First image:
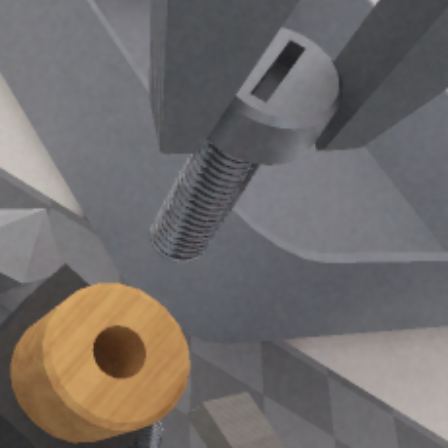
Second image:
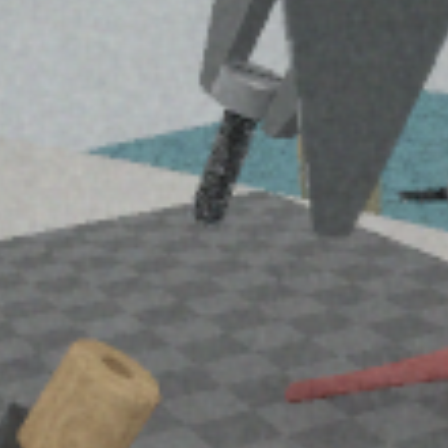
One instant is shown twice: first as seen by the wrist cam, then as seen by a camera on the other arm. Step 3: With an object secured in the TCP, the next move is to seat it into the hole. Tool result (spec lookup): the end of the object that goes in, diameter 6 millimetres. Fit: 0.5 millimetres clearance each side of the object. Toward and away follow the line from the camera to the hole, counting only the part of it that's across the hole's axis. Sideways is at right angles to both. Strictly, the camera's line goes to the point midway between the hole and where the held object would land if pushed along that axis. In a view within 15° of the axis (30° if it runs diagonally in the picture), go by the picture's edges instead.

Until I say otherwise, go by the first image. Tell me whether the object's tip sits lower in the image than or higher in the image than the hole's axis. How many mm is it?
7.5 mm higher
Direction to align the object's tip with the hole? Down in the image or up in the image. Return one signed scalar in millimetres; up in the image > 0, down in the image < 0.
-7.5
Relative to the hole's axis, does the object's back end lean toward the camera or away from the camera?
away
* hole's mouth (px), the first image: [119, 352]
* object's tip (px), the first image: [176, 239]
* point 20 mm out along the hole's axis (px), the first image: [173, 324]
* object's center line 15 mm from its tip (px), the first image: [229, 152]
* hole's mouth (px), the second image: [117, 367]
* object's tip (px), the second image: [204, 218]
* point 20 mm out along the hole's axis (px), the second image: [175, 274]
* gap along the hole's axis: 32.4 mm
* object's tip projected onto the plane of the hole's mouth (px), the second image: [105, 375]
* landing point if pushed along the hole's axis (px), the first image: [88, 301]
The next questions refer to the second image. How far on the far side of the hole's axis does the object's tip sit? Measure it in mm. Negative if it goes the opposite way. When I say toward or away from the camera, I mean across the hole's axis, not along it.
-7.5
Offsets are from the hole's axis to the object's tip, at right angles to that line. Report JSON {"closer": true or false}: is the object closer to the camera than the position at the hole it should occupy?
{"closer": true}
